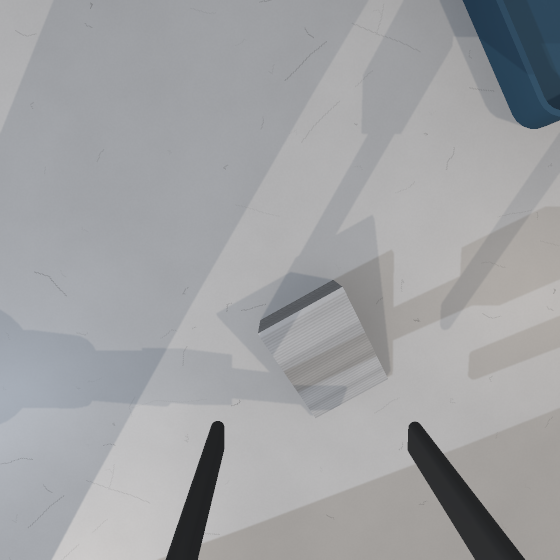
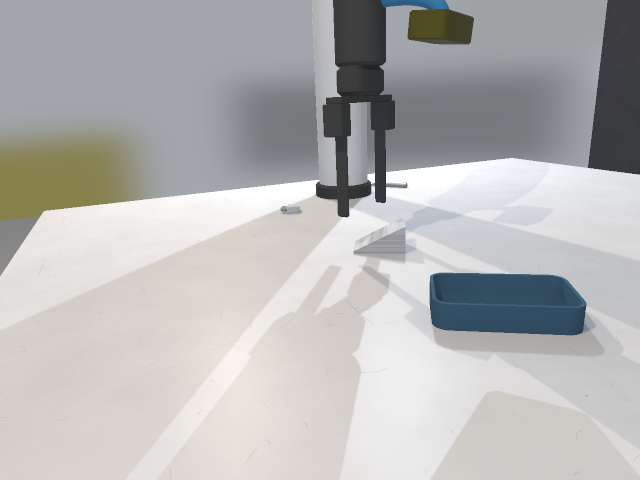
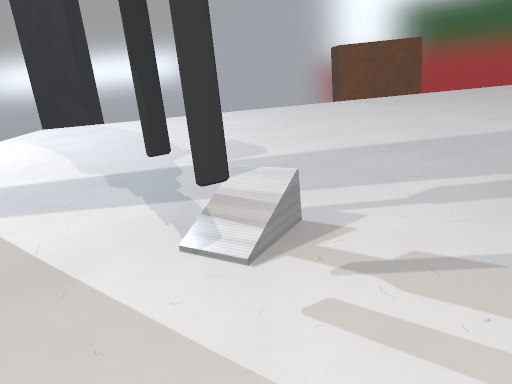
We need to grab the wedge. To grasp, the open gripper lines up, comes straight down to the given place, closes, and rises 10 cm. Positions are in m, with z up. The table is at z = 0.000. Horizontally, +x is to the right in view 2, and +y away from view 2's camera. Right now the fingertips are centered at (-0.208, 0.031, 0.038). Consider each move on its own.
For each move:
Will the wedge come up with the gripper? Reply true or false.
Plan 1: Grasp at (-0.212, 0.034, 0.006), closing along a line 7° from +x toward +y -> false
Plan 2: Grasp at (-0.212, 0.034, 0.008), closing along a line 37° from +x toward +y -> false
